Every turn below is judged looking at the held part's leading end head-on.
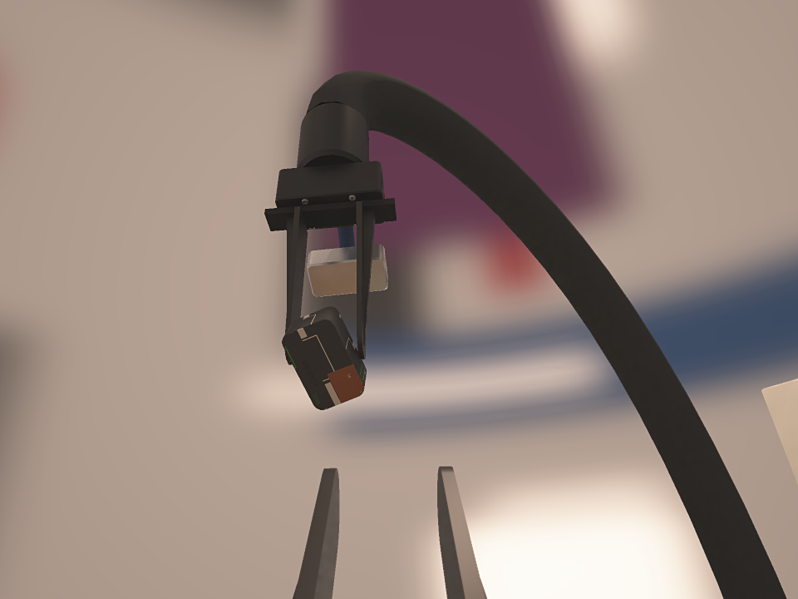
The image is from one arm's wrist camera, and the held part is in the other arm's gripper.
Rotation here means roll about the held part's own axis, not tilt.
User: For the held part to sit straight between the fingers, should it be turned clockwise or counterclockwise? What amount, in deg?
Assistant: clockwise, 19 degrees
